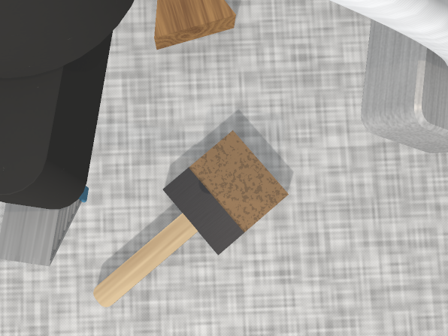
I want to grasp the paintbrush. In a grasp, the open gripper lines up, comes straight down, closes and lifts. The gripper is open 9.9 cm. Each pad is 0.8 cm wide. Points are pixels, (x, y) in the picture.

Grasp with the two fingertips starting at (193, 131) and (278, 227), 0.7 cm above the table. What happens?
It's held firmly, and lifts cleanly.
